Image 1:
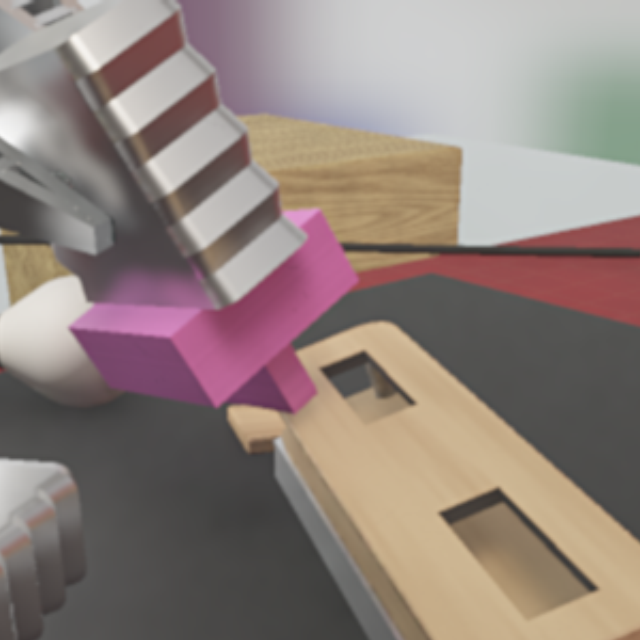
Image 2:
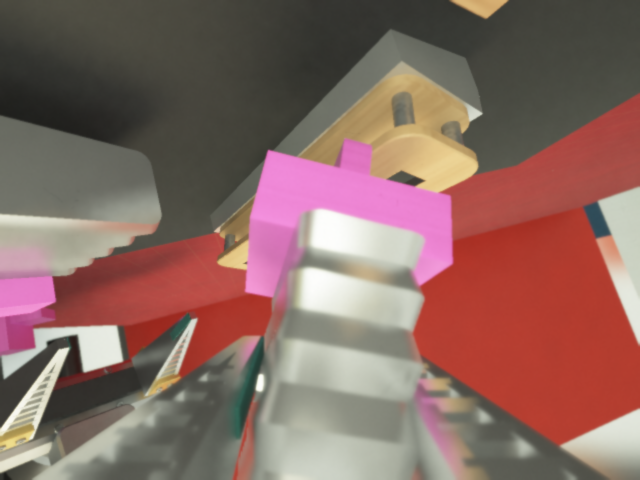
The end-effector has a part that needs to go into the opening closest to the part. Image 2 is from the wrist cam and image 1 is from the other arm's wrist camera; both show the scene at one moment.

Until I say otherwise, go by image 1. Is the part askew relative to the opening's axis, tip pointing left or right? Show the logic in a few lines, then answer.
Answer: Tip at [266, 397]
50 mm back along its center line: [116, 159]
If it were straight, that would be at [169, 133]
The difference has a component of 58.3 px left
At about 6.0 px/mm, that's 58.3 / 6.0 = 9.7 mm
Its back end leans asin(9.7 / 50) = 11° that way, so its tip points right
Answer: Right

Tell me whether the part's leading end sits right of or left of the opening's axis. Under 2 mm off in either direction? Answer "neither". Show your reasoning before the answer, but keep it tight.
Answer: Tip at [266, 397], opening at [364, 385]
Gap along the axis ≈ 1.8 mm
Pushed straight in, it lands at [269, 406]
Its miss has a component of 96.9 px left
Scale that way ≈ 5.29 px/mm
Offset = 96.9 / 5.29 = 18.3 mm
Answer: Left

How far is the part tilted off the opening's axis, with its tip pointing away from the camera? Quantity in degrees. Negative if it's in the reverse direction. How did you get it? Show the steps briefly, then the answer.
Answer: If it were straight, the part would be seen about 68° from end-on
It's seen about 67° from end-on
Its back end leans 68 - 67 = 1° toward the camera, so its tip points away from the camera
Answer: 1

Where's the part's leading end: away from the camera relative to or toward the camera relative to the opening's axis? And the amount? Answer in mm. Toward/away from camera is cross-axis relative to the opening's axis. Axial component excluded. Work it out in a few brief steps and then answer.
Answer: Image 1: tip at [266, 397], opening at [364, 385]
Image 2: tip at [342, 176], opening at [372, 198]
Let g be the gap along the axis, d the offset away from image 1's camera, and s the offset to the right in image 1
s ≈ -18.3 mm
In image 1 it looks 3.4 mm out along the axis: 0.92 g + 0.4 d + 0.02 s = 3.4
In image 2 it looks -7.1 mm across the axis (right is positive): 0.79 d + 0.62 s = -7.1
Solving: g = 1.8 mm, d = 5.4 mm
Answer: 5.4 mm away

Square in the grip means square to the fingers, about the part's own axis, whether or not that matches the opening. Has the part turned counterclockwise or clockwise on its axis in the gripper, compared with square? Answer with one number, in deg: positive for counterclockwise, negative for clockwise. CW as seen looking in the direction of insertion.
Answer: -11

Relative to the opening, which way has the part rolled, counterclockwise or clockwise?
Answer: Counterclockwise

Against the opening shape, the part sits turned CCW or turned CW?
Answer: CCW

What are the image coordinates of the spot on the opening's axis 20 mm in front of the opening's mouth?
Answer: [333, 285]

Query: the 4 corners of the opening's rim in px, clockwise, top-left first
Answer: [317, 368], [364, 349], [418, 403], [365, 425]

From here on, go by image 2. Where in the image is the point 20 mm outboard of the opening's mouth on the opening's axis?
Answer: [376, 263]

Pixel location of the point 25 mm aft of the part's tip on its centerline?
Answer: [329, 267]

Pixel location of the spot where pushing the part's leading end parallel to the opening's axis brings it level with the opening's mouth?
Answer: [341, 170]

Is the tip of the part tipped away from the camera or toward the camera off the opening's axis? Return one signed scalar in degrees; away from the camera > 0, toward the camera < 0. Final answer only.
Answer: 8

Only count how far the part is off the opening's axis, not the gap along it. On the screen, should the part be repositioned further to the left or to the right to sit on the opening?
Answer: It should be repositioned further to the right.

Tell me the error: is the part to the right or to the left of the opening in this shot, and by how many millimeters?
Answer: To the left, 7.8 millimeters
